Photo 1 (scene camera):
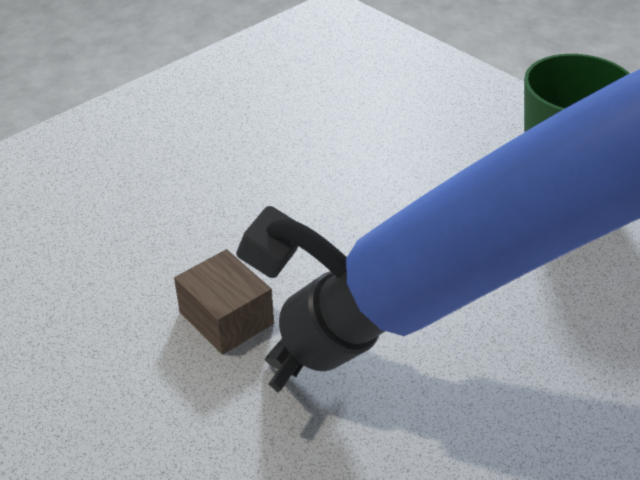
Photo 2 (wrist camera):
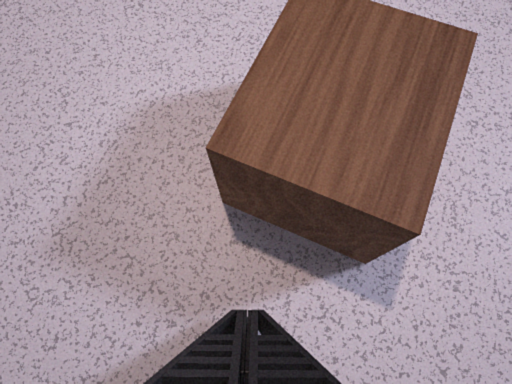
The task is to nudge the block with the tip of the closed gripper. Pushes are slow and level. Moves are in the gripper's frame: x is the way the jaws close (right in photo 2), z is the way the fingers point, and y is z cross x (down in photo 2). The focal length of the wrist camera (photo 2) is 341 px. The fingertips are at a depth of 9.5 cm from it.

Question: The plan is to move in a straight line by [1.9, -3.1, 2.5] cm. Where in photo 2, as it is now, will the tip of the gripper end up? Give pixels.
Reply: [309, 186]

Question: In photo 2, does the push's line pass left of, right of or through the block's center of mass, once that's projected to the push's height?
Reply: Through it

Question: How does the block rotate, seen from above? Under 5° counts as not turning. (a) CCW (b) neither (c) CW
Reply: b

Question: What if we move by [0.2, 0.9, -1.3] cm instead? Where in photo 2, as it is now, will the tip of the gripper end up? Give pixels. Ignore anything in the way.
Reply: [254, 383]

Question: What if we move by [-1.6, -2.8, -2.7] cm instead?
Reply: [151, 289]
